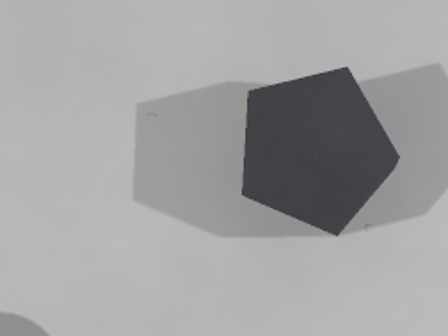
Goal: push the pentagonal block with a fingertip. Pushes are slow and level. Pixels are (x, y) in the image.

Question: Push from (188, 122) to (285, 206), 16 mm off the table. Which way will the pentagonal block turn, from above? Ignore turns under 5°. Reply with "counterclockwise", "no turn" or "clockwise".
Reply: counterclockwise
